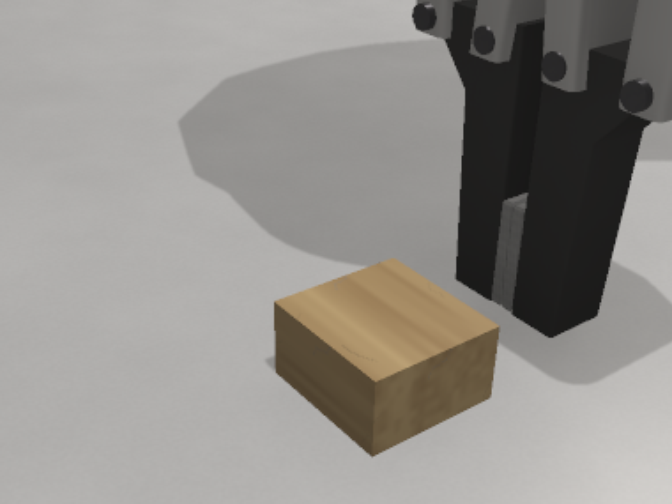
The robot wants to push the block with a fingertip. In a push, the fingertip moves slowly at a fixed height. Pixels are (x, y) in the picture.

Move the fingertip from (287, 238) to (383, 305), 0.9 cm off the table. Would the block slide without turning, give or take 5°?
No.
